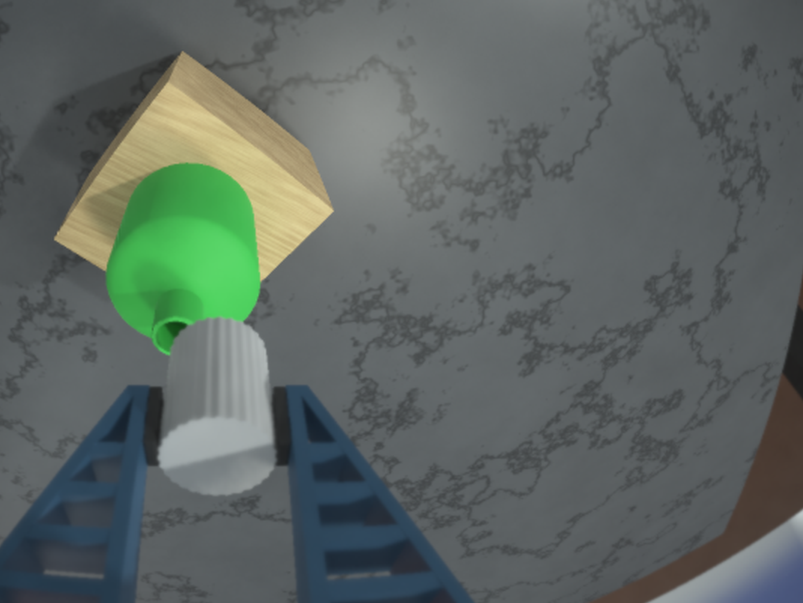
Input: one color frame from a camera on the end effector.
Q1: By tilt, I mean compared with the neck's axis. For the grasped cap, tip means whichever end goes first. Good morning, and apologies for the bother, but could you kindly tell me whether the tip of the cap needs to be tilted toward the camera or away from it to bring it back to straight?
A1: Toward
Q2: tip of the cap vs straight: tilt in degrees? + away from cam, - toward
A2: +4°
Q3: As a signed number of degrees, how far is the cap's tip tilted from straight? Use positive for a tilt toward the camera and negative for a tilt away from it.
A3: -4°
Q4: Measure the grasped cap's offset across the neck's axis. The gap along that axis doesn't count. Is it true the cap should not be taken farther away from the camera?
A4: No
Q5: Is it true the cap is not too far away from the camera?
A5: Yes
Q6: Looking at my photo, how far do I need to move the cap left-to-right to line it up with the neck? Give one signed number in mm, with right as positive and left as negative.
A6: -10 mm
